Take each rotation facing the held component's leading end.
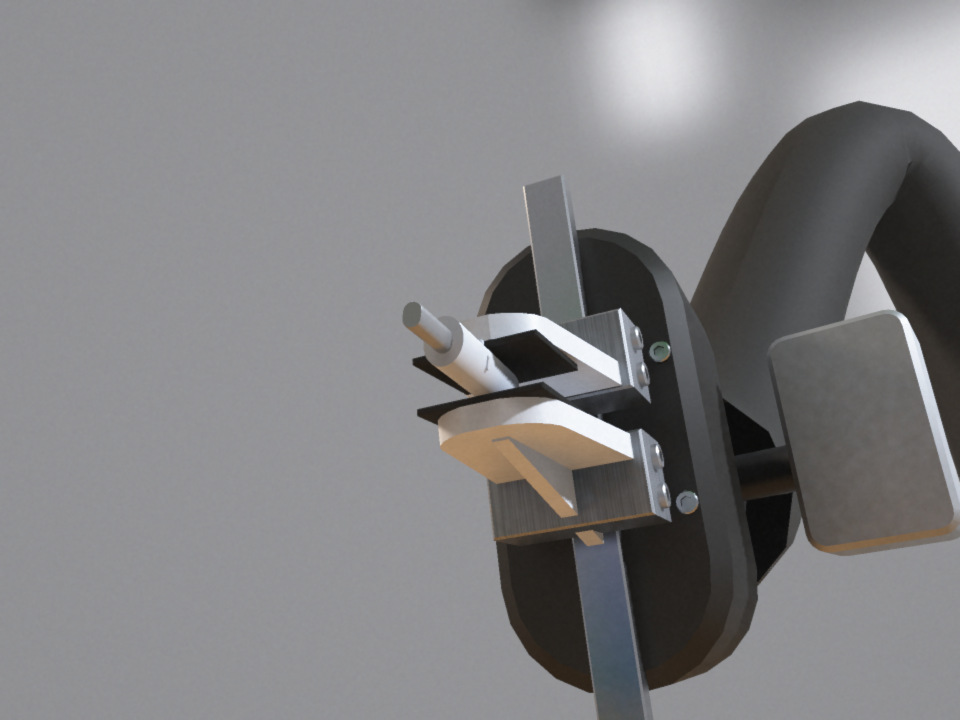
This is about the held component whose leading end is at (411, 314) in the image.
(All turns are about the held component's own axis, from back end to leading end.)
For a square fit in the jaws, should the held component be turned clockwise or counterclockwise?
counterclockwise
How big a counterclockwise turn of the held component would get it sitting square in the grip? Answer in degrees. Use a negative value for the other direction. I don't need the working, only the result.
+13.1
